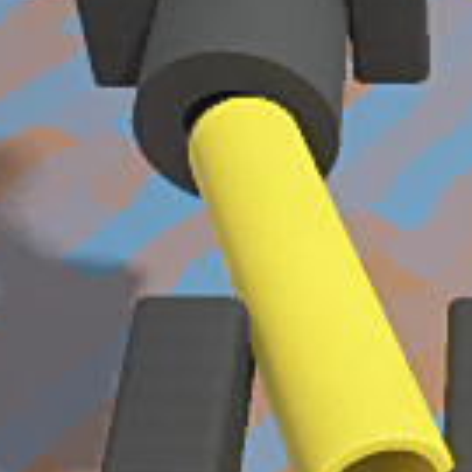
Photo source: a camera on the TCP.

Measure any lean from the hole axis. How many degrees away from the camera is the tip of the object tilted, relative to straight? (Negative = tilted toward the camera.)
15°

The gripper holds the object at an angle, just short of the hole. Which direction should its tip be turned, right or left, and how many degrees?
Right, 14 degrees

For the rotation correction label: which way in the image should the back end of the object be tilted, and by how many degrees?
Left, 14°

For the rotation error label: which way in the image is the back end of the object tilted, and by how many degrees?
Right, 14°

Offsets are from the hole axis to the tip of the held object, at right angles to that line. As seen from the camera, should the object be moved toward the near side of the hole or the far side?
far

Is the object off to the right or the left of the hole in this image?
The right
